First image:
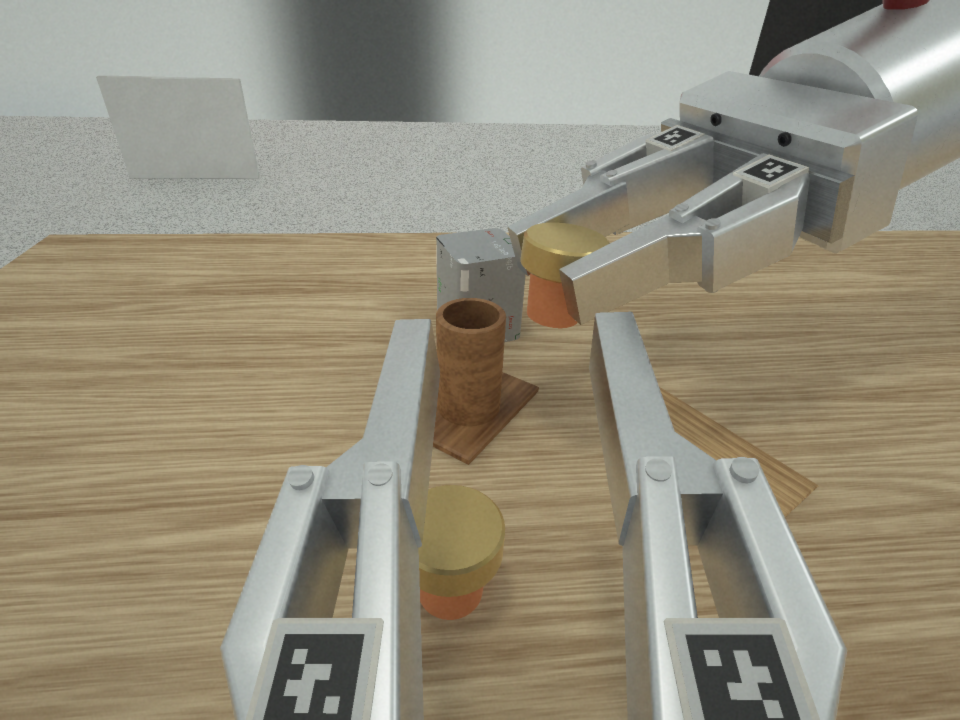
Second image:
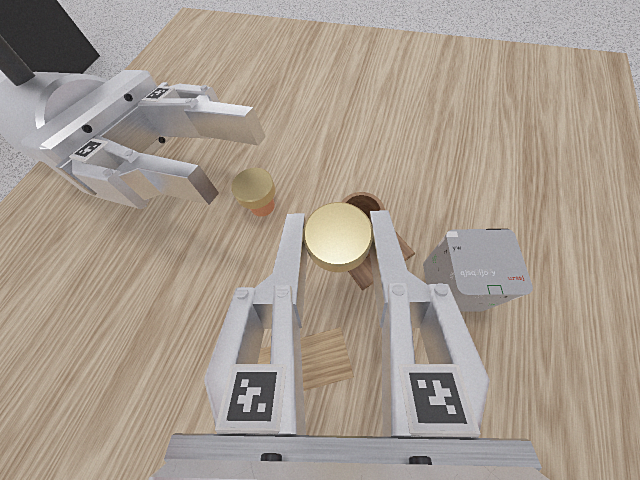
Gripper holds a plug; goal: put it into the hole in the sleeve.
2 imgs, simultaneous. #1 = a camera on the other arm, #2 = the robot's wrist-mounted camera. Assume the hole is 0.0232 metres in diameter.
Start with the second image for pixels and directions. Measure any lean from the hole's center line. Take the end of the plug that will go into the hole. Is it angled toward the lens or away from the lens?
Away from the lens

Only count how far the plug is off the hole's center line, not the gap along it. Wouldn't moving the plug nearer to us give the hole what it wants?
No

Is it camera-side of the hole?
Yes.

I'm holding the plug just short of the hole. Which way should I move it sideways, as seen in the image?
Right.

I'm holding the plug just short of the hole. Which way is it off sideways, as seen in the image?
Left.
